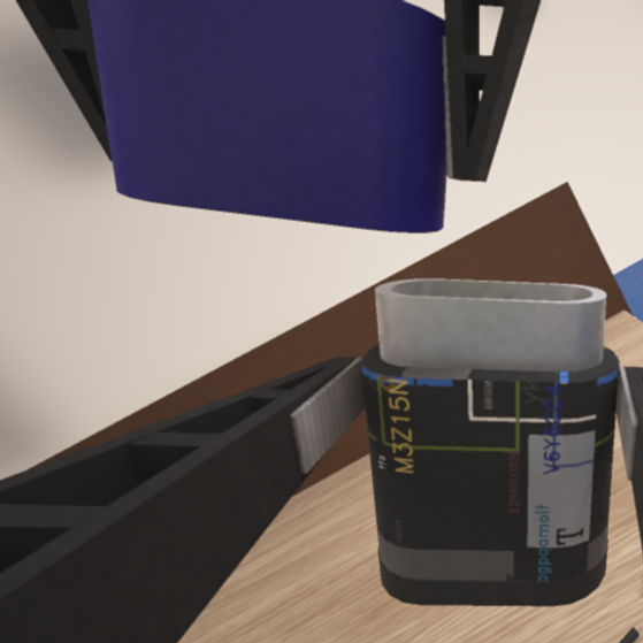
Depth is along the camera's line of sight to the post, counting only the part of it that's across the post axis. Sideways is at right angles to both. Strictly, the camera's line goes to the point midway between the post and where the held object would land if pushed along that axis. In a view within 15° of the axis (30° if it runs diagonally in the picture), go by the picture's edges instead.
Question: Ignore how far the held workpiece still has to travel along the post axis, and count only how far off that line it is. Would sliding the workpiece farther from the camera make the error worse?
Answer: Yes
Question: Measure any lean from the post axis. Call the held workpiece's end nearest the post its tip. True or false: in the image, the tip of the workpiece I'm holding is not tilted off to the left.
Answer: False
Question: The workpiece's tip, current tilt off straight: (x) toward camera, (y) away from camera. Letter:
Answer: y
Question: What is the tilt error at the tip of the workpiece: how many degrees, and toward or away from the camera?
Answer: 4.6° away from the camera
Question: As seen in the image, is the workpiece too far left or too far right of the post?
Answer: Too far left
